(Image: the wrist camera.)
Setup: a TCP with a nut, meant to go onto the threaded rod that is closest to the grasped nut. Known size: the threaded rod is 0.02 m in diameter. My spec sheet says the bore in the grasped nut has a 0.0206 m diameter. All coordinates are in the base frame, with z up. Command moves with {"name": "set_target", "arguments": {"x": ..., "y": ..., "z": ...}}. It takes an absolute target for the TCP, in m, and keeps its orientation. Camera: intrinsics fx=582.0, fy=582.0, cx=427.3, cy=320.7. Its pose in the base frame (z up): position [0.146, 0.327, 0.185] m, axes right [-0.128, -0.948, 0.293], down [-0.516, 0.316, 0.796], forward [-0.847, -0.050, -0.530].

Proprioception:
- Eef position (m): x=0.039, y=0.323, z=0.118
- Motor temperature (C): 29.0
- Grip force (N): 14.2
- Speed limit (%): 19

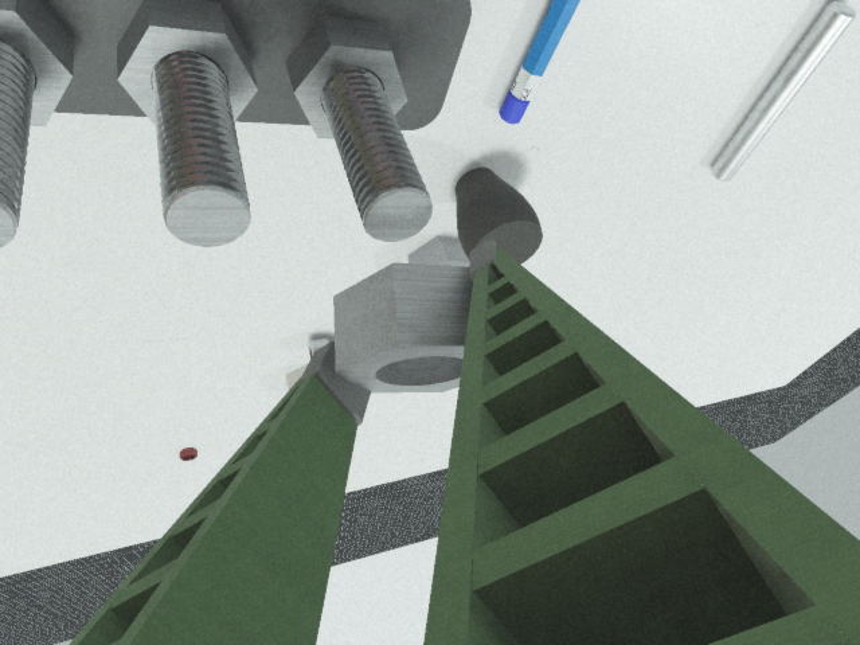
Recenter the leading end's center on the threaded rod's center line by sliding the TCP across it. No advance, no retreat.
{"name": "set_target", "arguments": {"x": 0.029, "y": 0.320, "z": 0.118}}
